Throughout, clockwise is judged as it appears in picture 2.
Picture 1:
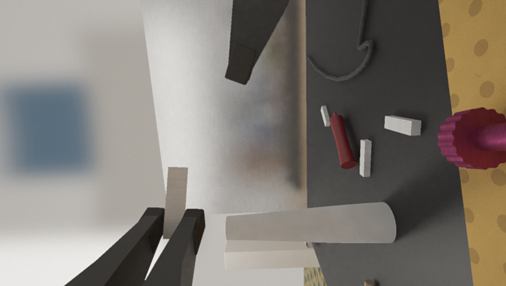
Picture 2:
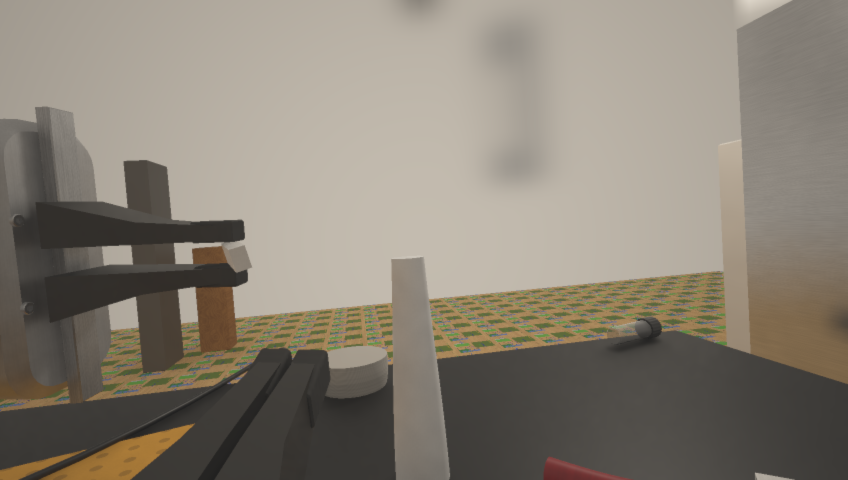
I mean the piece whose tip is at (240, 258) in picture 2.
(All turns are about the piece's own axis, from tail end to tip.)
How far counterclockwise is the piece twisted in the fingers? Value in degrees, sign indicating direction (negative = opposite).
+13.6
